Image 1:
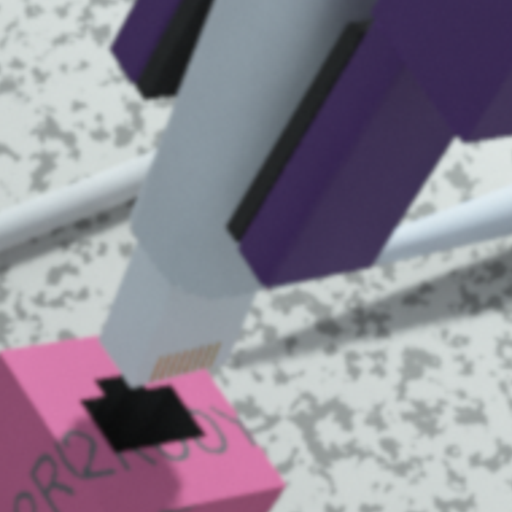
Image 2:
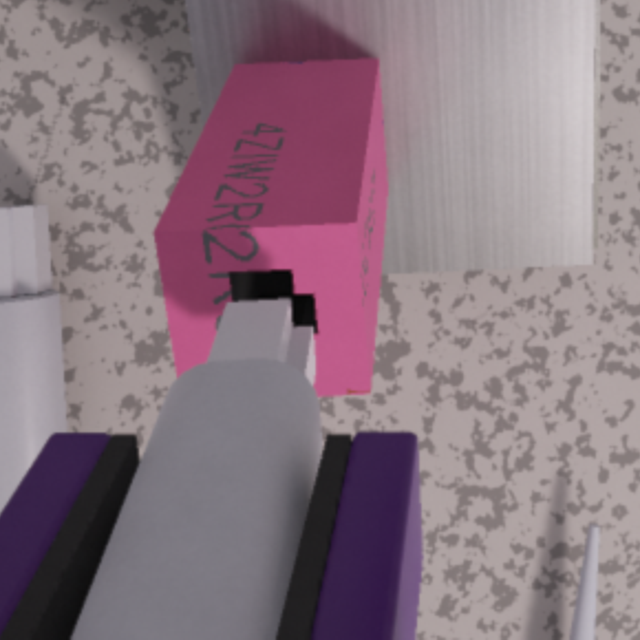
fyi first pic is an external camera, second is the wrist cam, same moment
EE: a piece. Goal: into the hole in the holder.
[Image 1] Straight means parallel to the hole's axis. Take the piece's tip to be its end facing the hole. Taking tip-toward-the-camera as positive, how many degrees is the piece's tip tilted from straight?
-4 degrees

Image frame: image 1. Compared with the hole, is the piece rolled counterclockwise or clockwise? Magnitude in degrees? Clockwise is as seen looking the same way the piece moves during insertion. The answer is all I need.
Clockwise, 1°

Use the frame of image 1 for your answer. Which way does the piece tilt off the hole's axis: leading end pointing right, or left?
Right
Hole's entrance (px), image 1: (143, 418)
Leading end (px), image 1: (161, 353)
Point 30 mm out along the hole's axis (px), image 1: (269, 207)
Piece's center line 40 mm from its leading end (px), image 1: (286, 53)
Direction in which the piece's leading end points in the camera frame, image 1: [-0.29, 0.77, 0.57]
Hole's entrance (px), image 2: (266, 316)
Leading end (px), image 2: (263, 349)
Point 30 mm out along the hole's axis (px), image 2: (218, 503)
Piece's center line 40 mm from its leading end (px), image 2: (198, 613)
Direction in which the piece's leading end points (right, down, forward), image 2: [-0.07, -0.25, 0.96]
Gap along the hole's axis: 8.6 mm
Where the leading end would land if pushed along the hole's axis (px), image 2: (273, 304)
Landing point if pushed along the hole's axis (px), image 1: (126, 412)
